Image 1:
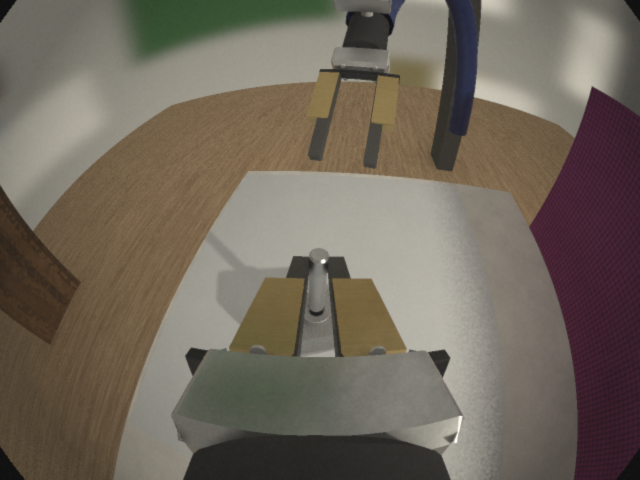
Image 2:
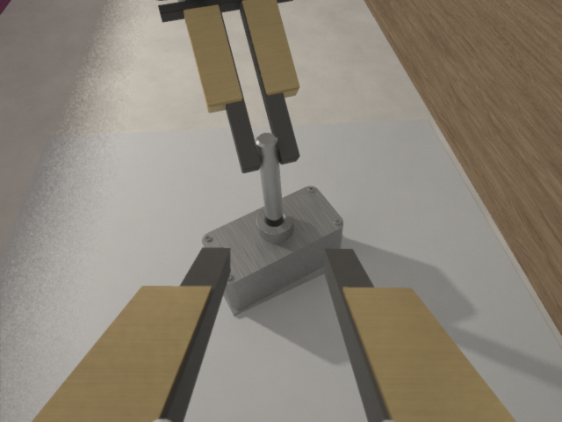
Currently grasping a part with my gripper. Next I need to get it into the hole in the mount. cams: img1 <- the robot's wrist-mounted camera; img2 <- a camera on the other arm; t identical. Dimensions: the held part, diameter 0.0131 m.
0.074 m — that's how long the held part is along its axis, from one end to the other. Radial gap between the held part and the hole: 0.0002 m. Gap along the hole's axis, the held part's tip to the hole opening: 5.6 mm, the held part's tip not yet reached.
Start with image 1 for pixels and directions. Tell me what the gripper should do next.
It's lined up and straight, so guide it straight in.
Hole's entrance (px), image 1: [316, 308]
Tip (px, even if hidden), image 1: [316, 306]
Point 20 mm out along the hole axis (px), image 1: [316, 298]
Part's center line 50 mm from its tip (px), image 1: [317, 275]
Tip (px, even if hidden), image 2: [274, 214]
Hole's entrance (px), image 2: [274, 218]
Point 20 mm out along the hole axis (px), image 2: [272, 201]
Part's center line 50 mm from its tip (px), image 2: [269, 166]
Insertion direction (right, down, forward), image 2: [0.06, 0.61, 0.79]
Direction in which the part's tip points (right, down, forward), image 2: [0.05, 0.61, 0.79]
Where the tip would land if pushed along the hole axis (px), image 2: [274, 218]
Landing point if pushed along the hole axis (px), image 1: [316, 308]
